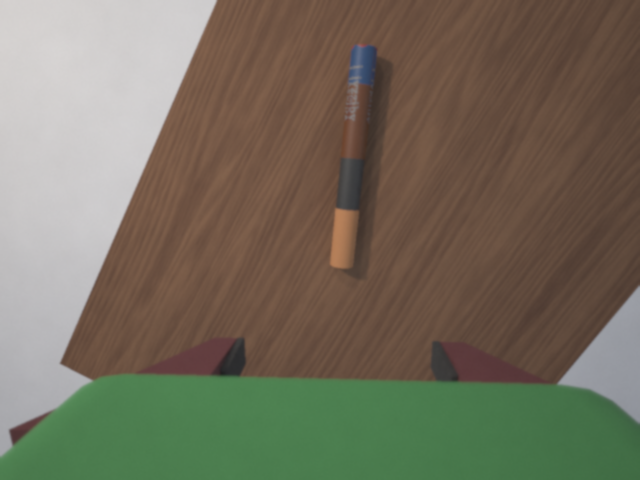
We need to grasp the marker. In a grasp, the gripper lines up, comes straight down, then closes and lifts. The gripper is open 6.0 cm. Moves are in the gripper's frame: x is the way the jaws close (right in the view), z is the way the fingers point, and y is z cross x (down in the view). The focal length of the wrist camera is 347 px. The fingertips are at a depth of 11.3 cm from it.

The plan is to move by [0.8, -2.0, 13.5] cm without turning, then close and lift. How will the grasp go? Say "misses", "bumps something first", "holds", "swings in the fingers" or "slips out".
holds

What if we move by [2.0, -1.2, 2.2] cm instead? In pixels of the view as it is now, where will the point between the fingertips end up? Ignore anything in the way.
[391, 294]

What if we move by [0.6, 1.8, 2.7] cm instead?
[350, 357]
